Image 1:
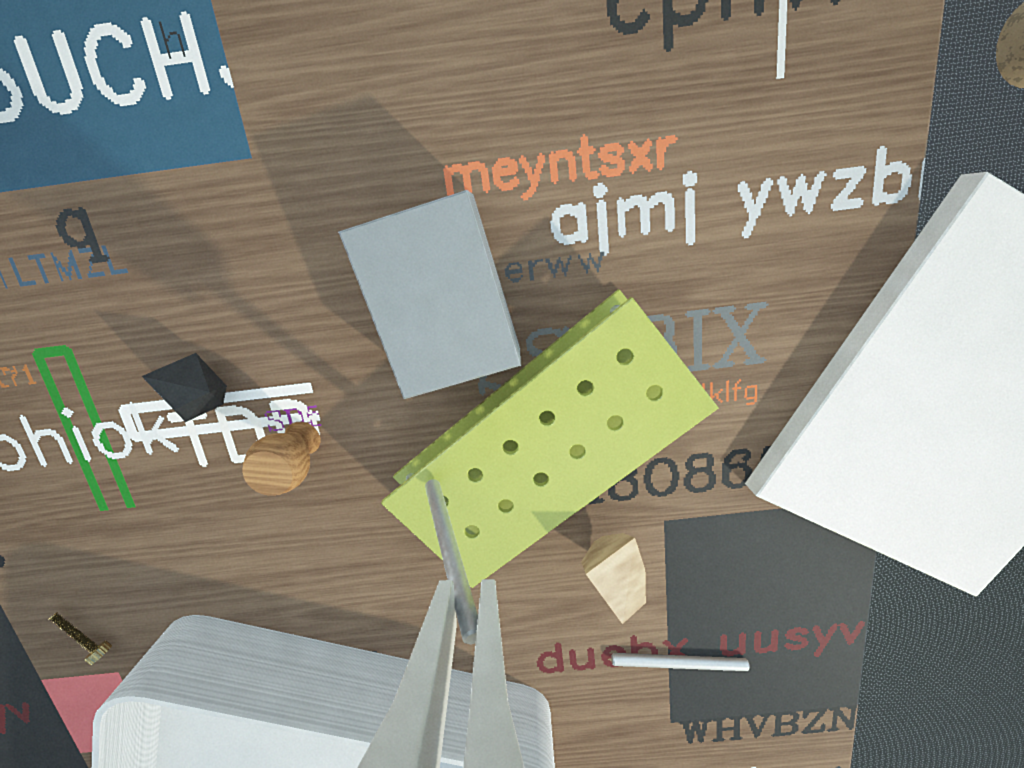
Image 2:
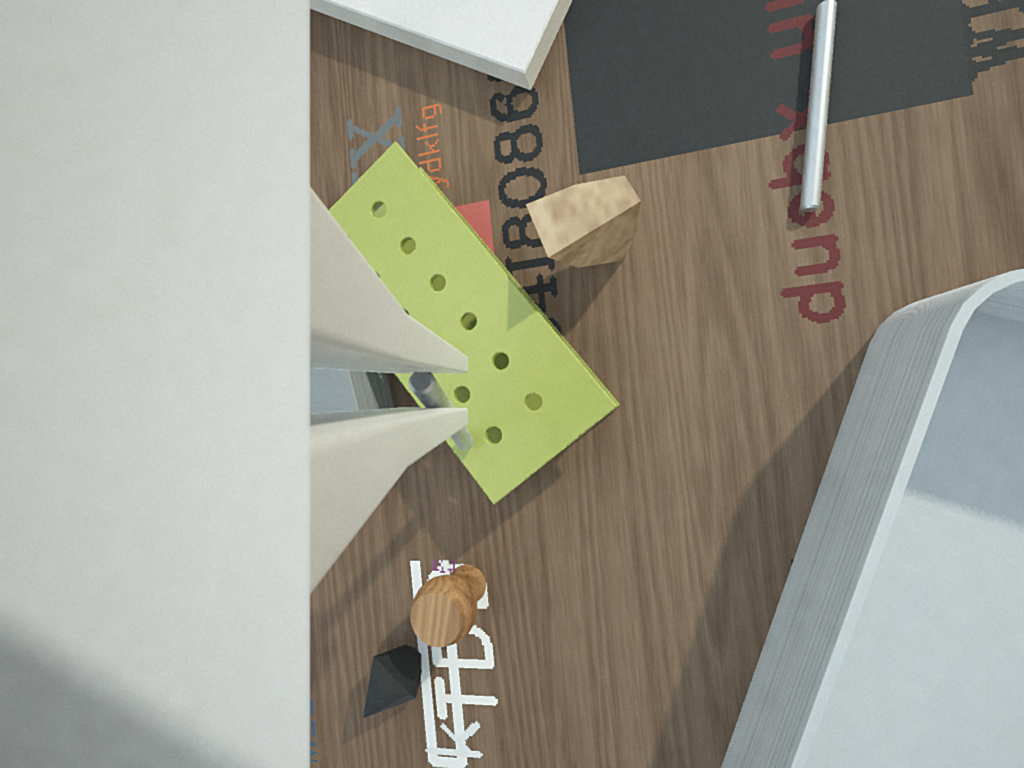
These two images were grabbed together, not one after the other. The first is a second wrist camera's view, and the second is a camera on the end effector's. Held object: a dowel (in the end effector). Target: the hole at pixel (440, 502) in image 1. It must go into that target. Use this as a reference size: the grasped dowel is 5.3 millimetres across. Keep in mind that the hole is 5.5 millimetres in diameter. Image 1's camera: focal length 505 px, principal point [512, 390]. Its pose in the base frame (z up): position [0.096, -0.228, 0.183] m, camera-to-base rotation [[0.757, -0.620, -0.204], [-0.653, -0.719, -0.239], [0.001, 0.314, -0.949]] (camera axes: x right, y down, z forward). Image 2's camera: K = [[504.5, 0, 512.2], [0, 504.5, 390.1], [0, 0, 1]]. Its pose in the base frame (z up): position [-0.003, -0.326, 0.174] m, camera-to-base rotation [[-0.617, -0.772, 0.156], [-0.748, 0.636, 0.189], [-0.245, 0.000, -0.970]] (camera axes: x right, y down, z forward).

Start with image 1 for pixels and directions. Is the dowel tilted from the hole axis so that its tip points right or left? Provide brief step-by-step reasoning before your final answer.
Tip at [432, 484]
50 mm back along its center line: [462, 599]
If it were straight, that would be at [402, 579]
The difference has a component of 63.9 px right
At about 3.81 px/mm, that's 63.9 / 3.81 = 16.8 mm
Its tail end leans asin(16.8 / 50) = 20° that way, so its tip points left
Final answer: left
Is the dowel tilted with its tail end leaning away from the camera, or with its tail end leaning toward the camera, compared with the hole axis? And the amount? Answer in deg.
5 deg away
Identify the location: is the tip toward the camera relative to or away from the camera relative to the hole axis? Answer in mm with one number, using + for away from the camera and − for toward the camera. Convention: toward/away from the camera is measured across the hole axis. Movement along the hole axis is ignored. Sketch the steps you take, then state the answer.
Image 1: tip at [432, 484], hole at [440, 502]
Image 2: tip at [465, 442], hole at [493, 435]
Let g be the gap along the axis, d the offset away from image 1's camera, and s the offset to the right in image 1
s ≈ -4.7 mm
In image 1 it looks -5.2 mm out along the axis: 0.52 g + 0.85 d + 0.02 s = -5.2
In image 2 it looks 8.9 mm out along the axis: 0.29 g - 0.78 d - 0.55 s = 8.9
Solving: g = 2.1 mm, d = -7.3 mm
Final answer: -7.3
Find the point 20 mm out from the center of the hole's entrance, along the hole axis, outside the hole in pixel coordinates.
[432, 534]
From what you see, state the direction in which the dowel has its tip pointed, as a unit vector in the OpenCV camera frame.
[-0.30, -0.46, 0.83]
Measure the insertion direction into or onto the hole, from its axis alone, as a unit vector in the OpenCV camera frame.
[0.00, -0.31, 0.95]
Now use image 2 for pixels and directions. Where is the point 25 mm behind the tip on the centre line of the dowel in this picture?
[452, 424]
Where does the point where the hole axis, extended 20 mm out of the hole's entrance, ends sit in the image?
[472, 441]
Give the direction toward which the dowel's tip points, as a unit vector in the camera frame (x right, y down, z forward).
[0.05, 0.29, 0.95]
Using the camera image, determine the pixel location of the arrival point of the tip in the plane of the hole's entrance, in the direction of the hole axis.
[467, 442]
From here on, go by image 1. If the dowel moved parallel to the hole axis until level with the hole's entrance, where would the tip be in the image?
[432, 481]
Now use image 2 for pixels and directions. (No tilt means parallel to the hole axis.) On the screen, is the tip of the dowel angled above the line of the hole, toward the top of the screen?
No
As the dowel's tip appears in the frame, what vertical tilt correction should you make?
Tip tilted up
